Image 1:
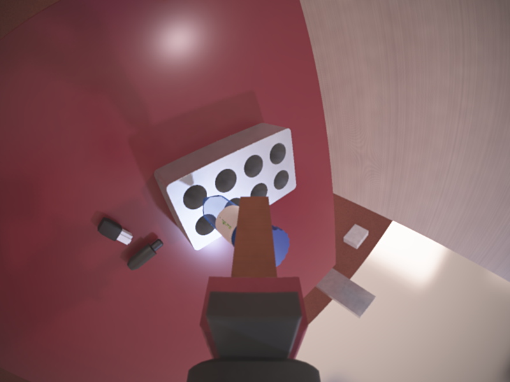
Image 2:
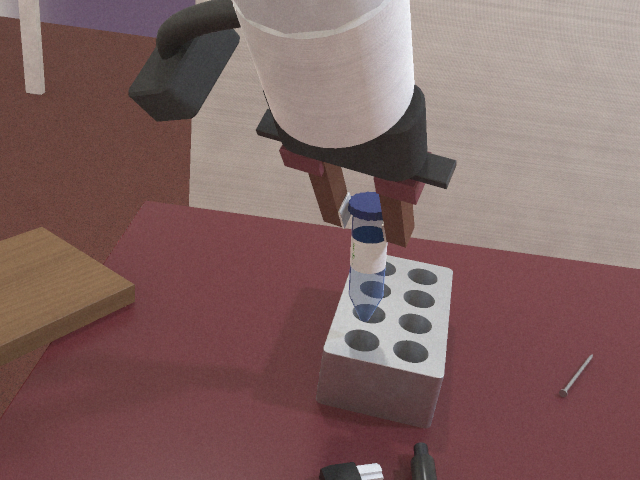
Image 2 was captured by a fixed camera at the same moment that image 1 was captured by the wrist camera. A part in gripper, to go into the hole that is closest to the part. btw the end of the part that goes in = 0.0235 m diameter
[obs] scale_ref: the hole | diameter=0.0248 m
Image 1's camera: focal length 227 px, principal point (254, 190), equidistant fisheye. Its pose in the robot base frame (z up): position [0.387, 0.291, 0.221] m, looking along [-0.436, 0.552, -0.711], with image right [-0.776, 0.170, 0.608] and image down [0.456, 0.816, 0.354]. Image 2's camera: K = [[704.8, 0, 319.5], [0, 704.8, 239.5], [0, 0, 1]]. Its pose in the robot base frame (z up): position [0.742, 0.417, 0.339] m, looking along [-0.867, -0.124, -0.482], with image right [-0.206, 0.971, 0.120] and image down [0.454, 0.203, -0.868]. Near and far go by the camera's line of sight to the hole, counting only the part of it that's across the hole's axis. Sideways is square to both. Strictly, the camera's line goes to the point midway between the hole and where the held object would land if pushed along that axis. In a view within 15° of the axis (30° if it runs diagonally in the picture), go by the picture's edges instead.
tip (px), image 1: (205, 200)
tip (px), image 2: (364, 319)
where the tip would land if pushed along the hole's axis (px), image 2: (361, 336)
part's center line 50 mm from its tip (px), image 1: (234, 223)

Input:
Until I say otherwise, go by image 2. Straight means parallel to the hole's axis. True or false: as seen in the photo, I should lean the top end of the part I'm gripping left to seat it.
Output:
False

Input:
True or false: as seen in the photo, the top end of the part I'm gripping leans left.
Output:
True

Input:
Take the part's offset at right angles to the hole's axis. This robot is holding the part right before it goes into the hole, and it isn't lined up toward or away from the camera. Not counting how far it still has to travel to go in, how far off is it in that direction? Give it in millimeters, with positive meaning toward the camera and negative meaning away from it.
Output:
-4 mm

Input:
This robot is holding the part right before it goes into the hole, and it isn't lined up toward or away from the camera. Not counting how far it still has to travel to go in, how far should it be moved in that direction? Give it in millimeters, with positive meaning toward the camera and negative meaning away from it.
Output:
+4 mm
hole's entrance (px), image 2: (361, 340)
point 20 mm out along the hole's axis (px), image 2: (366, 316)

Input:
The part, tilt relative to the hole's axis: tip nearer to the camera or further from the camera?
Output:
further
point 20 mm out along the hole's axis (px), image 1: (204, 206)
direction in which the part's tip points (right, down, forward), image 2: [-0.02, 0.87, 0.50]
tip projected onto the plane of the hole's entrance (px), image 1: (199, 194)
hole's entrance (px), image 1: (195, 197)
